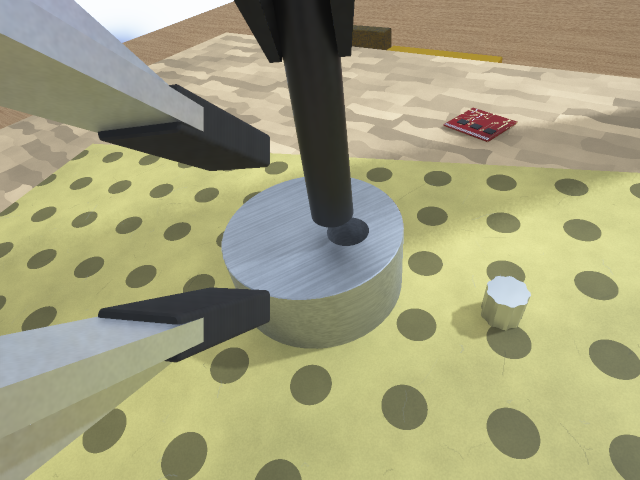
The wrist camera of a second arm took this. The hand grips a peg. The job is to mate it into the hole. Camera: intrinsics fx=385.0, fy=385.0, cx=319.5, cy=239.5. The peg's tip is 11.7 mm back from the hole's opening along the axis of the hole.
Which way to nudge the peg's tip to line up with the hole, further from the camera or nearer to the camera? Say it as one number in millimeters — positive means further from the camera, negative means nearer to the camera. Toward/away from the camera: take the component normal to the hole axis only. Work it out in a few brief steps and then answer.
Lower end at (332, 215), hole at (347, 231)
Gap along the axis ≈ 11.7 mm
Pushed straight in, it lands at (334, 231)
Its miss has a component of 1.0 px further from the camera
Scale that way ≈ 1.23 px/mm
Offset = 1.0 / 1.23 = 0.8 mm
=> -0.8
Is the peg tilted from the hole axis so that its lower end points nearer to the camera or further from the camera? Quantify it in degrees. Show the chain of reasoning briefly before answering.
Lower end at (332, 215)
50 mm back along its center line: (321, 127)
If it were straight, that would be at (321, 127)
The difference has a component of 0.0 px further from the camera
At about 1.08 px/mm, that's 0.0 / 1.08 = 0.0 mm
Its tail end leans asin(0.0 / 50) = 0° that way
=> 0°
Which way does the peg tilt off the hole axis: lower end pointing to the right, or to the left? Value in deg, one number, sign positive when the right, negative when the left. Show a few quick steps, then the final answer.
Lower end at (332, 215)
50 mm back along its center line: (321, 127)
If it were straight, that would be at (321, 127)
The difference has a component of 0.0 px to the left
At about 2.29 px/mm, that's 0.0 / 2.29 = 0.0 mm
Its tail end leans asin(0.0 / 50) = 0° that way
=> 0
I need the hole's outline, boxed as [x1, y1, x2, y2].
[326, 217, 369, 246]
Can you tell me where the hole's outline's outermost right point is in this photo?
(368, 228)
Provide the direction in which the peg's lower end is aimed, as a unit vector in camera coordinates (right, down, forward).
[0.12, 0.72, 0.68]
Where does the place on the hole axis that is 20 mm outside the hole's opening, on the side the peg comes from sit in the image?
(344, 202)
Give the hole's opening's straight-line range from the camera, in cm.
21.0 cm
